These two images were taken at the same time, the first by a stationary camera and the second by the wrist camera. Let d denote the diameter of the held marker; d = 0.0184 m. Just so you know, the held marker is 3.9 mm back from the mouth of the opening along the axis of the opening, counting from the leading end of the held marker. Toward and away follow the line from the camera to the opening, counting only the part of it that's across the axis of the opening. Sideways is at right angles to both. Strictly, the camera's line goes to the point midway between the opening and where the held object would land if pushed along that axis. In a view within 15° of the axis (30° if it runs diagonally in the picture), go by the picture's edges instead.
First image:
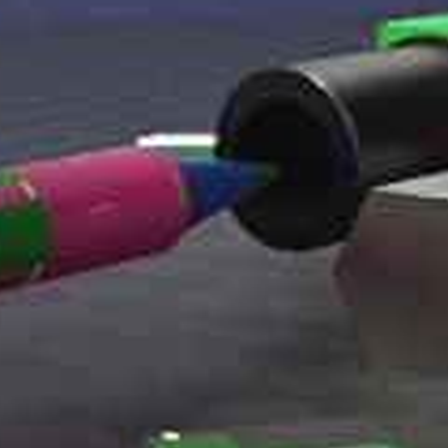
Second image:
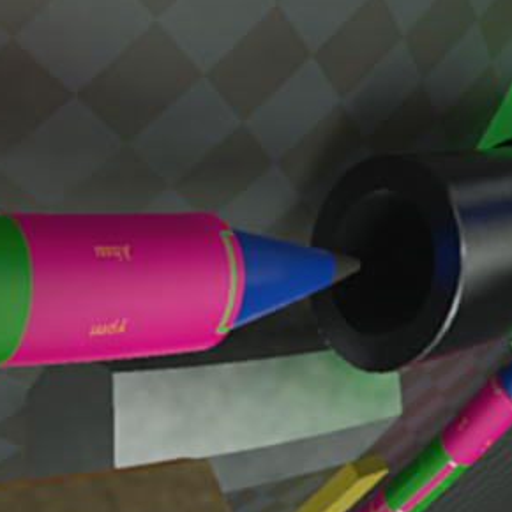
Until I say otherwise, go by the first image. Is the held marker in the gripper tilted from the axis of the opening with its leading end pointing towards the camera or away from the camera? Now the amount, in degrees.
0.3 degrees towards

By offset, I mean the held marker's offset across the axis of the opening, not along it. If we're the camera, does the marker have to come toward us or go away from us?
away from us

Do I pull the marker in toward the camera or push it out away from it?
Push it out away from the camera, 1 mm.
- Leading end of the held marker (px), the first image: (274, 172)
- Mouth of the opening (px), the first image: (283, 160)
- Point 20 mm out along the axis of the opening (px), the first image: (211, 175)
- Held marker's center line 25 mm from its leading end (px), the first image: (181, 192)
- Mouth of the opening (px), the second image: (379, 264)
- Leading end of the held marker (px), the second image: (355, 264)
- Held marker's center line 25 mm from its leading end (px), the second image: (243, 277)
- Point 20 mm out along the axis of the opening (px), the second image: (294, 275)
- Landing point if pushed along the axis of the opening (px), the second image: (371, 262)
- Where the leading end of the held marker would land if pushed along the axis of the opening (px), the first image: (288, 169)

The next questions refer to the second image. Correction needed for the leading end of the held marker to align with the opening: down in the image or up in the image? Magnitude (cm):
0.0 cm

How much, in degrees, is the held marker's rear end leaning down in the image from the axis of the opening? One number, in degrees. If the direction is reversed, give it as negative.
-0.2

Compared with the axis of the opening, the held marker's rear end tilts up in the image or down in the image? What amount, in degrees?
0.2 degrees up
